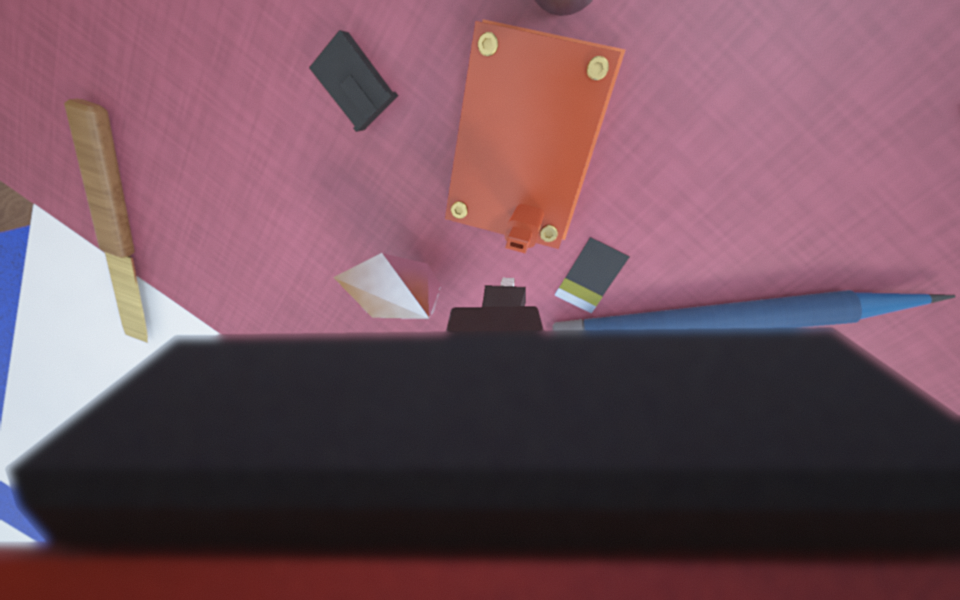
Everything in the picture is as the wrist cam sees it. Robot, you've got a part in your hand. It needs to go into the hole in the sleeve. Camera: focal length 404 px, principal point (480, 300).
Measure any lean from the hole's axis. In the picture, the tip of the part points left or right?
left
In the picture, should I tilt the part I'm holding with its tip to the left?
No
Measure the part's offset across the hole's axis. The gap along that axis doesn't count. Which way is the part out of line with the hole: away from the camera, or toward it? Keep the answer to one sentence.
It is out of line away from the camera.
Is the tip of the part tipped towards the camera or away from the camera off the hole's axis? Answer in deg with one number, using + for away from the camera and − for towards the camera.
1
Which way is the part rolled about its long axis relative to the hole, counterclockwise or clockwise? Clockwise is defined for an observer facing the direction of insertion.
counterclockwise
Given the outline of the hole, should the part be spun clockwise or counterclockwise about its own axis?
clockwise
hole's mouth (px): (516, 245)
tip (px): (508, 279)
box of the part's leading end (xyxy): [502, 277, 515, 281]
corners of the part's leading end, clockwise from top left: (502, 277), (515, 278), (514, 281), (502, 281)
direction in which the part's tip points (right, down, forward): [0.15, -0.46, 0.88]
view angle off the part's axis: 25°
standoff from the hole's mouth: 8.7 mm
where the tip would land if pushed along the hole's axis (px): (512, 268)
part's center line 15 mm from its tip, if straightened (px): (499, 302)
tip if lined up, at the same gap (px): (512, 255)
